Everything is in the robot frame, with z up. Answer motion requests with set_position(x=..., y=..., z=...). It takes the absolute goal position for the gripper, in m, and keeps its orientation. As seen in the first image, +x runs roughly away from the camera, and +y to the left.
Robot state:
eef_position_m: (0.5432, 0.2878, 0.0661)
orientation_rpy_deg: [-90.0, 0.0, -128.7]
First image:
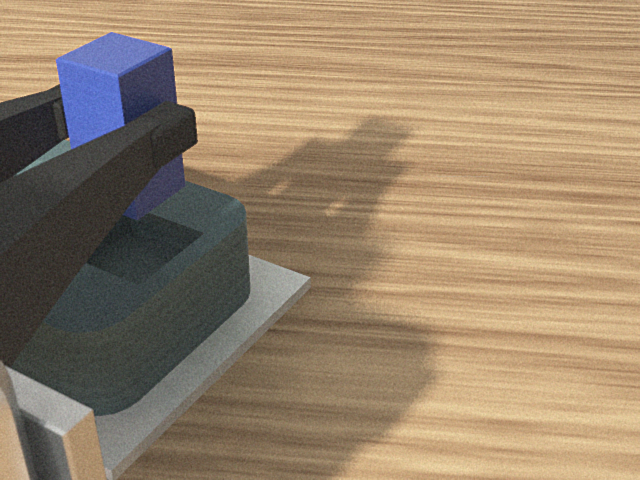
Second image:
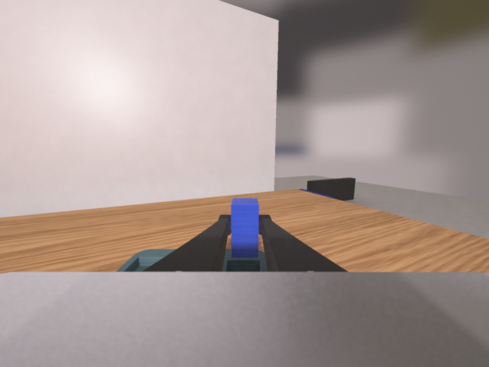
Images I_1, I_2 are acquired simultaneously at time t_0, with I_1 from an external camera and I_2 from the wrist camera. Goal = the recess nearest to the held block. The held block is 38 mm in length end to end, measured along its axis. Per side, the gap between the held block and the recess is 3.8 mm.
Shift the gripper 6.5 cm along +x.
set_position(x=0.6082, y=0.2878, z=0.0661)
